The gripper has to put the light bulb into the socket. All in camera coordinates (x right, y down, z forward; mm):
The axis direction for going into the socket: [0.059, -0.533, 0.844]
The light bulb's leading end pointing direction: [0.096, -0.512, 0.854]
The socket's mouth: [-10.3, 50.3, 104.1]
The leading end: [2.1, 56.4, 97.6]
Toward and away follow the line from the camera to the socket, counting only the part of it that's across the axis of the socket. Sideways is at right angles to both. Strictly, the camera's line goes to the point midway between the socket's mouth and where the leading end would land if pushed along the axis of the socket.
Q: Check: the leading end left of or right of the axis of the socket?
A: Right
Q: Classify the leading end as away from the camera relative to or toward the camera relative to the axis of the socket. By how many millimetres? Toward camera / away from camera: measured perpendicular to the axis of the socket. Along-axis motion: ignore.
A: 0.7 mm away
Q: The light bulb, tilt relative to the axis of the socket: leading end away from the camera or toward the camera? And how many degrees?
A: 1° away
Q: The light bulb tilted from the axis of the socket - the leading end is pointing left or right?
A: Right
